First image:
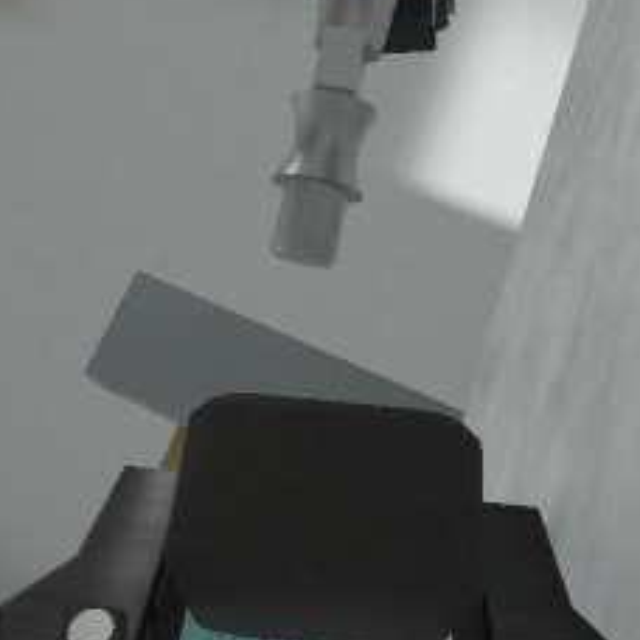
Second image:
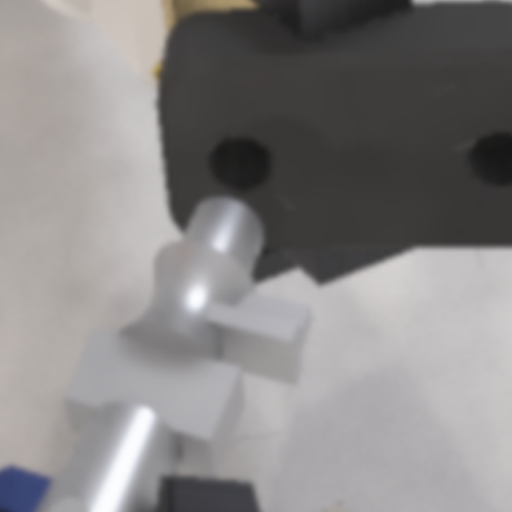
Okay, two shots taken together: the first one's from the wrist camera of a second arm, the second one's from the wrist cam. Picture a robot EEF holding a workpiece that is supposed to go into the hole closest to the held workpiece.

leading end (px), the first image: [302, 259]
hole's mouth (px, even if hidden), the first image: [338, 431]
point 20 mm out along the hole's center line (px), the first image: [351, 278]
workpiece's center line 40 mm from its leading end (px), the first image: [356, 6]
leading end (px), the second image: [230, 223]
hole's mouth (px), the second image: [240, 165]
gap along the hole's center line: 22 mm
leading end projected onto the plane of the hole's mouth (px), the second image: [234, 125]
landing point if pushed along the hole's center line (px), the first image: [281, 424]
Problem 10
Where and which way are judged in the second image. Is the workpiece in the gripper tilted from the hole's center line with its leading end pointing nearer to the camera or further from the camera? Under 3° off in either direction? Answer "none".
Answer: nearer
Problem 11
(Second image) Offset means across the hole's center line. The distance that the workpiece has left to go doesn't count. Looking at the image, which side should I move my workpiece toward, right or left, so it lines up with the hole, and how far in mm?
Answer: Right, 1 mm
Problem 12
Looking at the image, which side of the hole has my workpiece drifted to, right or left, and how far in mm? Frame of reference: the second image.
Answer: Left, 1 mm
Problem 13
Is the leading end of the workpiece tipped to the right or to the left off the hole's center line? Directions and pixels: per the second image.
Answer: right
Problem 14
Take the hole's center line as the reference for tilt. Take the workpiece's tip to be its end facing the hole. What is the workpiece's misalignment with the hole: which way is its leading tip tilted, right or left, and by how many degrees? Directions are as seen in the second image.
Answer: Right, 16 degrees
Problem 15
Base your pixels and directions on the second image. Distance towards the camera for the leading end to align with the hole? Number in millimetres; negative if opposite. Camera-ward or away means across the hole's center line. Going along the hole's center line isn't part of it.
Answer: -7
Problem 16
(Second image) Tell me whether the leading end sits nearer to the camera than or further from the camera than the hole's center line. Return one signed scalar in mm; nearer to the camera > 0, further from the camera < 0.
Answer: 7
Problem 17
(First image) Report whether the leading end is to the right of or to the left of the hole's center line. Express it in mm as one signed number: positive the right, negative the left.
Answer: -7
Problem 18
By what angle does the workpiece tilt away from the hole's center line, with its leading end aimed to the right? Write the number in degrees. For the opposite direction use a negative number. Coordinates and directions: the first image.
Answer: -6
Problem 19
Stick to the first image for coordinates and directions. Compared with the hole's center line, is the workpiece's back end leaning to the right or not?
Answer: yes
